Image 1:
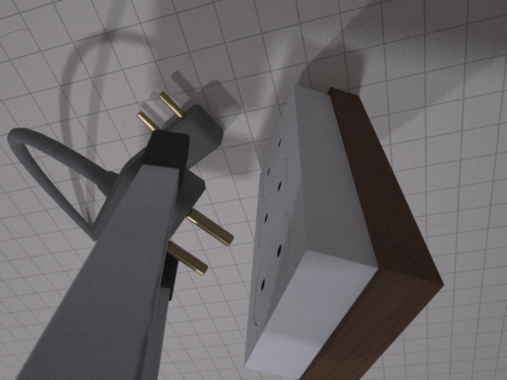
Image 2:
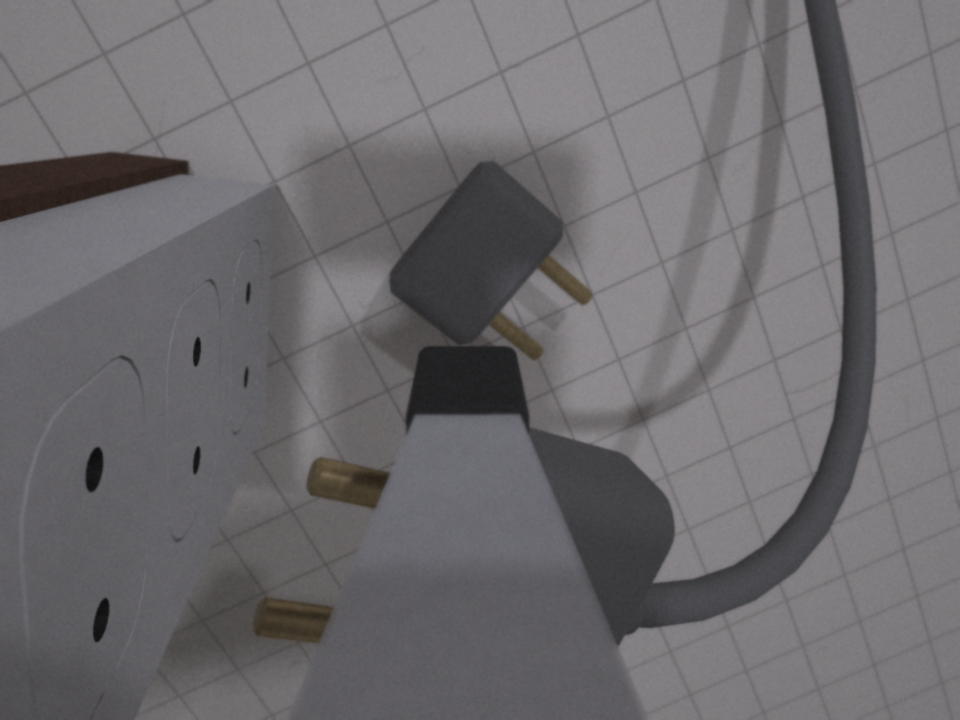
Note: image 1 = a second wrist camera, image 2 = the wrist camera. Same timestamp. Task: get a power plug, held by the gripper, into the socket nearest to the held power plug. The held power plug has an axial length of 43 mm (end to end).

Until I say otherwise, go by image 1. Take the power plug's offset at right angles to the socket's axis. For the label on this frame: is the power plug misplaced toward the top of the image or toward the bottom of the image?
Bottom
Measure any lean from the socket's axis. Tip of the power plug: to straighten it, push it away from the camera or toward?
Toward
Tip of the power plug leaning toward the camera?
No
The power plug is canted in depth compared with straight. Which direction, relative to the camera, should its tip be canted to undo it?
Toward the camera
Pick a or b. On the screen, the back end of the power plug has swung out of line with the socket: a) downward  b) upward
b
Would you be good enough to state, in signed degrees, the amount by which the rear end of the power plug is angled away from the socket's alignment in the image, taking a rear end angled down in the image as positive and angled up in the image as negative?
-19°
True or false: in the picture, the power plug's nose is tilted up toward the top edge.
False
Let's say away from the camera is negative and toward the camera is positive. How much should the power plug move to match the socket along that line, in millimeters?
+0.8 mm
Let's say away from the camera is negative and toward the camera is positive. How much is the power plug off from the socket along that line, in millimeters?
-0.8 mm
